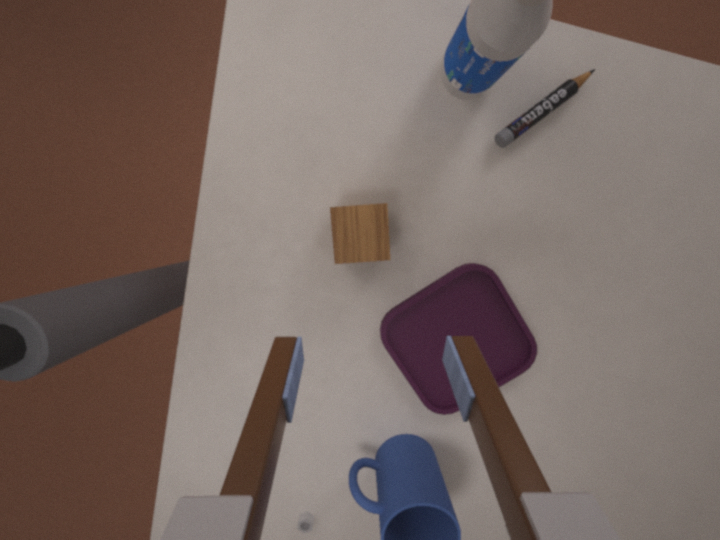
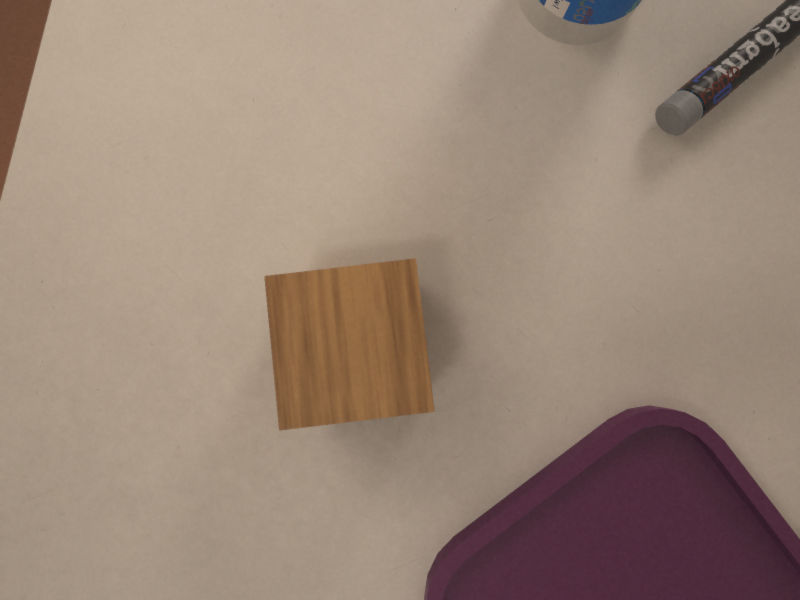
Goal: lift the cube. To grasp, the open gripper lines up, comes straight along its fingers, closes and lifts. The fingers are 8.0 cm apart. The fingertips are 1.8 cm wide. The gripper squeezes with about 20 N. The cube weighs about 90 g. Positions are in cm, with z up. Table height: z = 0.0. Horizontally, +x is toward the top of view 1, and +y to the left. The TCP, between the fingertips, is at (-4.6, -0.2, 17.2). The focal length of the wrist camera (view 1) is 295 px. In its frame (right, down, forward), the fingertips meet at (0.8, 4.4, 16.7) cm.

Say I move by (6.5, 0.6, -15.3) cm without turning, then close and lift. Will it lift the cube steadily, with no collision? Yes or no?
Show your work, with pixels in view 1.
Open fingertips: (321, 227) and (398, 227)
Their height above the table: 1.9 cm
Way in: clear.
The fingers overlap it by 4.0 cm from their tips.
Width at the pads: 5.5 cm
Once gripped, the pads press on it head-on.
Weight: about 90 g
Center of mass: (360, 233)
The pads can hold that.
Answer: Yes
